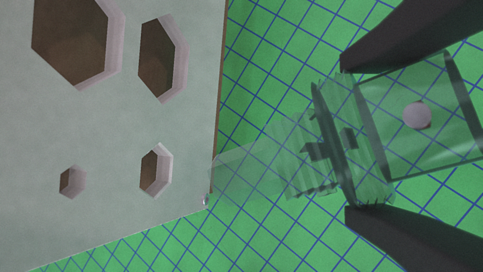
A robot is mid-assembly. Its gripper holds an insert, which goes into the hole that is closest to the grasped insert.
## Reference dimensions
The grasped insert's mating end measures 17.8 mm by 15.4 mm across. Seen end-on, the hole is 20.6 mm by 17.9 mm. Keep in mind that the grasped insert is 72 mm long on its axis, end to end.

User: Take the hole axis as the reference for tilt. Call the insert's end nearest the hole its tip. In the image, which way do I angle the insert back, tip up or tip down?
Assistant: Tip up
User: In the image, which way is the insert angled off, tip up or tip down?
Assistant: Tip down
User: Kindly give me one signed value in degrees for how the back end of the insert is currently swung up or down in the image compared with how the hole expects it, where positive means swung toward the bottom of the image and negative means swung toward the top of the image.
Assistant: -22°
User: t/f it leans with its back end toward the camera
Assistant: true
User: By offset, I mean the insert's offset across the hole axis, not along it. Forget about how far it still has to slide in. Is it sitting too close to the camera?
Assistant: Yes
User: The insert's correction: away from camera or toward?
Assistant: Away from the camera.
